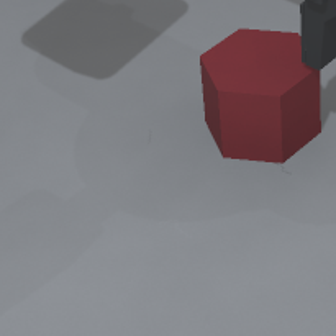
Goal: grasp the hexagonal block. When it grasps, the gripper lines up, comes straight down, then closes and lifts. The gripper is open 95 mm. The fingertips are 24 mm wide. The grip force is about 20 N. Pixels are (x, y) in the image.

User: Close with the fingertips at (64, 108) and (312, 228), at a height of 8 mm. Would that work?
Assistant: No.
